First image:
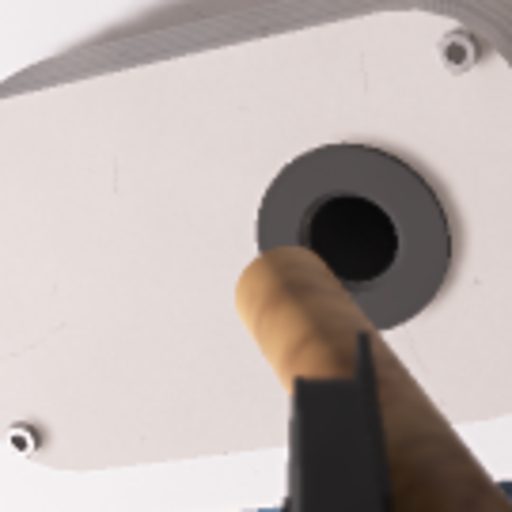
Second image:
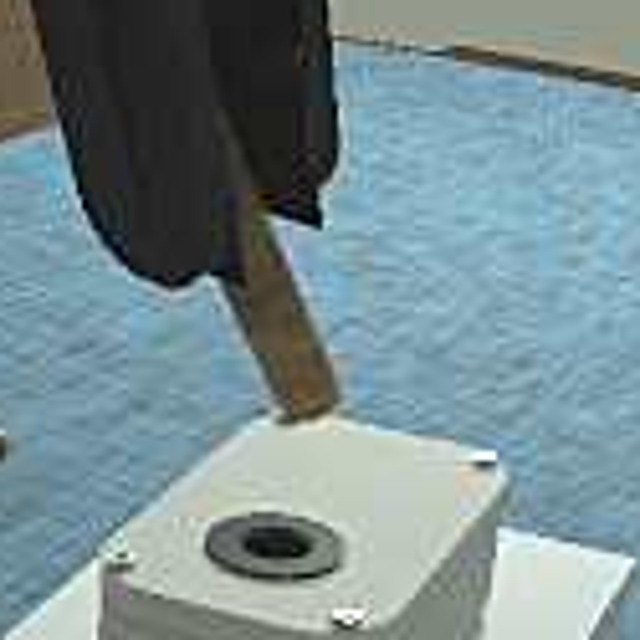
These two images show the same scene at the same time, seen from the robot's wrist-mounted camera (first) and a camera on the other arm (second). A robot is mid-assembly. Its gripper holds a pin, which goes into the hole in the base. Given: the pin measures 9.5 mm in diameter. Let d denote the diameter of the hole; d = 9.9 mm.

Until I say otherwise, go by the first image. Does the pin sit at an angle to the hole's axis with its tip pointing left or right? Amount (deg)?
left, 34°
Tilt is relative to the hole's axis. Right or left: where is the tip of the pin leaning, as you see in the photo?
left
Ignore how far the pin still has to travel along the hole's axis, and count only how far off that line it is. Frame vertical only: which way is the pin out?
Toward the top
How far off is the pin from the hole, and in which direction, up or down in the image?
4 mm up
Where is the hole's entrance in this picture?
(350, 241)
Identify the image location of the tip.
(283, 292)
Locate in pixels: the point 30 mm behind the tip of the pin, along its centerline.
(389, 442)
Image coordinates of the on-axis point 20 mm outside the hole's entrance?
(294, 313)
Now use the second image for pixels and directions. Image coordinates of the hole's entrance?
(275, 542)
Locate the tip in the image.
(309, 397)
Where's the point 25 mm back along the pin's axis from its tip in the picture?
(254, 276)
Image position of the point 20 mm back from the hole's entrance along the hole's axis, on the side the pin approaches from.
(286, 418)
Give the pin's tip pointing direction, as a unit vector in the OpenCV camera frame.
[0.36, 0.53, 0.76]
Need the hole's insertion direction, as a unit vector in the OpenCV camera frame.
[-0.04, 0.87, 0.50]
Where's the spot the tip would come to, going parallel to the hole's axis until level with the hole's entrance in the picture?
(295, 552)
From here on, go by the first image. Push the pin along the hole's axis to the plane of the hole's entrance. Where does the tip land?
(354, 205)
